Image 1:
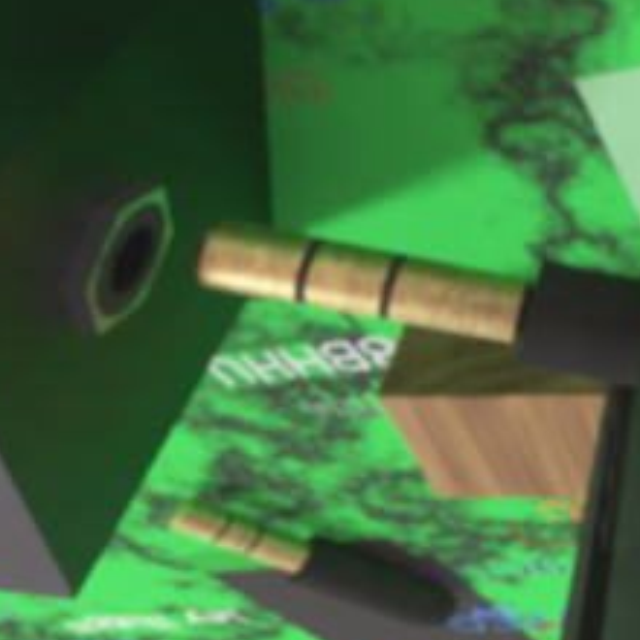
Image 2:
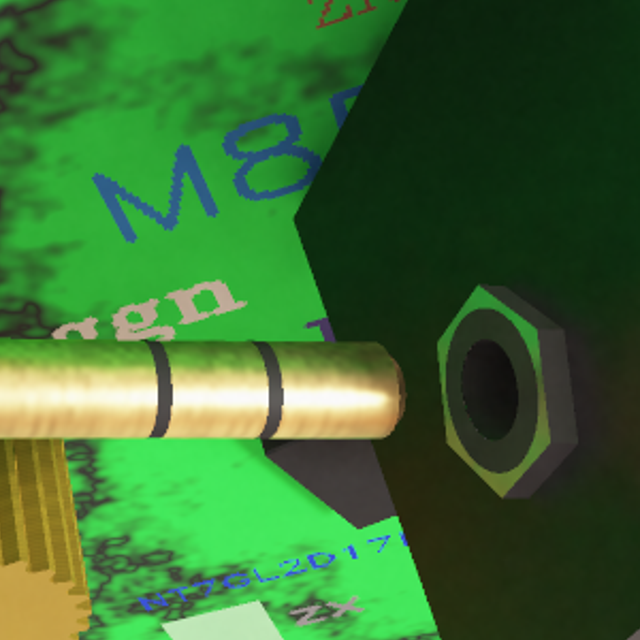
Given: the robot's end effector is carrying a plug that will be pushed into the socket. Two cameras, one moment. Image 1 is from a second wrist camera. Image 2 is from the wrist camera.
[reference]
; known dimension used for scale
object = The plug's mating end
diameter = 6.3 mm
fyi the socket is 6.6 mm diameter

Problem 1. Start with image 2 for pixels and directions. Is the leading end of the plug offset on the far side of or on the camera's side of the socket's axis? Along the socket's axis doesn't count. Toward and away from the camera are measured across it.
far side
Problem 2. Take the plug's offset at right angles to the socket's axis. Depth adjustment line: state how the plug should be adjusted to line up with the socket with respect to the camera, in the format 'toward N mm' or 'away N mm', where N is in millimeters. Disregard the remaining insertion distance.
toward 2.3 mm
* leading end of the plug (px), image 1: (206, 250)
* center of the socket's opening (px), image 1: (132, 258)
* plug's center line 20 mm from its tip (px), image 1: (426, 291)
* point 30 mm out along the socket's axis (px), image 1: (462, 324)
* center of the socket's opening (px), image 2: (489, 389)
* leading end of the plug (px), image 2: (389, 389)
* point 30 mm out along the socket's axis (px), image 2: (59, 379)
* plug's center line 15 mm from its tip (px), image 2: (178, 388)
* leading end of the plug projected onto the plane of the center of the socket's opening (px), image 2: (470, 391)
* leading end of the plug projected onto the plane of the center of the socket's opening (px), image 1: (136, 236)
